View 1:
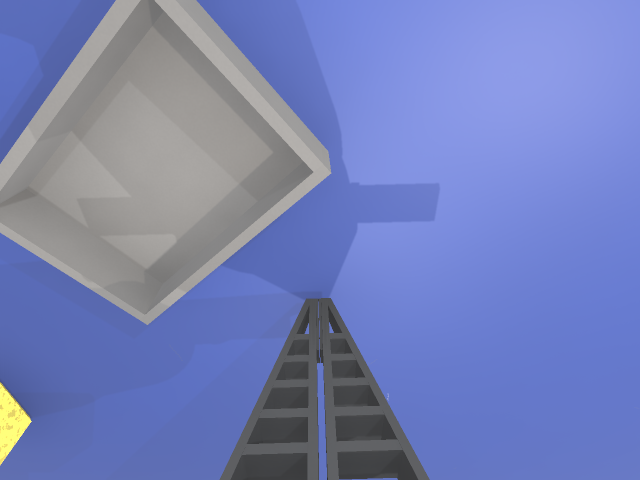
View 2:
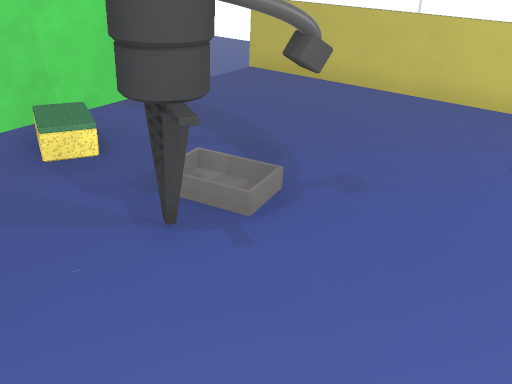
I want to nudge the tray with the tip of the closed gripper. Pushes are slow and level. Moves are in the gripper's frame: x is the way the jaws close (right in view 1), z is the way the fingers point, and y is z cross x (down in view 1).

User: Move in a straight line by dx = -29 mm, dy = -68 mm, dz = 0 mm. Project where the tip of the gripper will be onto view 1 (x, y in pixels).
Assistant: (235, 166)

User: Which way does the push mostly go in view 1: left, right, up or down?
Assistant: up

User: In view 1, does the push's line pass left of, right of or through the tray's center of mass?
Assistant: Right of it

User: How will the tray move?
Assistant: It slides, and turns counterclockwise by about 25° (seen from above).

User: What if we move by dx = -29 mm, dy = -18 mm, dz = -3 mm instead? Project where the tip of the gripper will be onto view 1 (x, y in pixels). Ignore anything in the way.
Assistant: (250, 280)
